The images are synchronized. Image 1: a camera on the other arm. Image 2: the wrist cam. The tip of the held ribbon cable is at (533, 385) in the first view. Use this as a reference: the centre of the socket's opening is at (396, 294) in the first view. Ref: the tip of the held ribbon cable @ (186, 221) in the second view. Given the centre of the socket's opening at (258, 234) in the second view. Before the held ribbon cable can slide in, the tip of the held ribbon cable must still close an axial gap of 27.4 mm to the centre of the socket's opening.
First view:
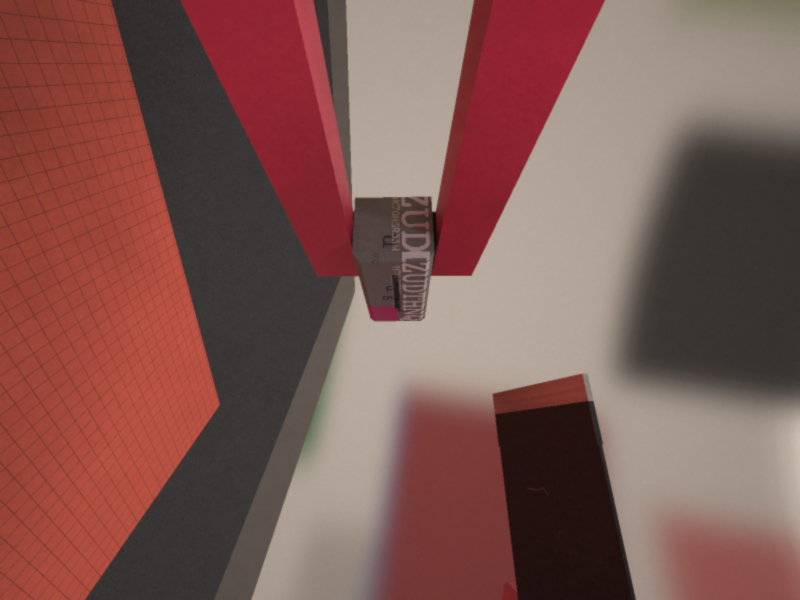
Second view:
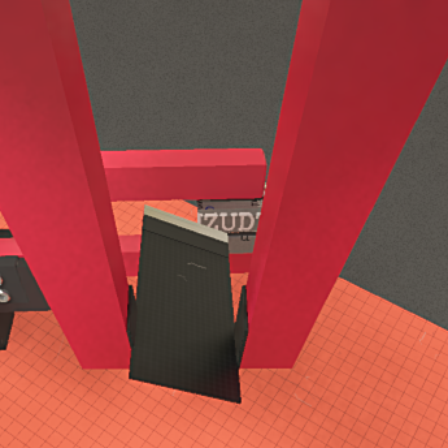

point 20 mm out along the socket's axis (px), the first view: (396, 370)
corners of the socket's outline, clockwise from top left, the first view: (391, 275), (398, 275), (400, 310), (394, 310)
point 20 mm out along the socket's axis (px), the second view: (263, 274)
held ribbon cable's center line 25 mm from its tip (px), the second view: (186, 287)
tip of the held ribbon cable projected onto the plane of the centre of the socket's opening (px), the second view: (186, 163)
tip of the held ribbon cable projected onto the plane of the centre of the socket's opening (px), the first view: (513, 250)
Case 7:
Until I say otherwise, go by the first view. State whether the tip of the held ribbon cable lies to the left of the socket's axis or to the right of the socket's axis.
right
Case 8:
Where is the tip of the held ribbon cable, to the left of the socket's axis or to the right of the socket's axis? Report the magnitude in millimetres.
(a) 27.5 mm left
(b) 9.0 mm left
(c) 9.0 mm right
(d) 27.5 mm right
d
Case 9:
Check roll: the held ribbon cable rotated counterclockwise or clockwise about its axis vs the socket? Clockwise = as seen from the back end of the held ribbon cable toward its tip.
clockwise
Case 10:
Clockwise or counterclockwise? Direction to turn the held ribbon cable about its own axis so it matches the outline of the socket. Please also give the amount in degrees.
24° counterclockwise
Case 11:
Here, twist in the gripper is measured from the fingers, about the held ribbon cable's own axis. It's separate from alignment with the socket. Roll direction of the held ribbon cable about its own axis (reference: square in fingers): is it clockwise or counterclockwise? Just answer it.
clockwise
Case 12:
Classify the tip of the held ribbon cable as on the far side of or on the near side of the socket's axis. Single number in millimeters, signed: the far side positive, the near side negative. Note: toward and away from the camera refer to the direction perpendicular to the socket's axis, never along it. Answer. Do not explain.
-19.1
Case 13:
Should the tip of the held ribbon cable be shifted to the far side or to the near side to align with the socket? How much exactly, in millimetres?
19.1 mm to the far side
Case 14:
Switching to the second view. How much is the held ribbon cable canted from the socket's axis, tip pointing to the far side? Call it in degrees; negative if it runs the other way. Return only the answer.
1
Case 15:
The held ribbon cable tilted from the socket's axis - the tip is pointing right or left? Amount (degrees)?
0°
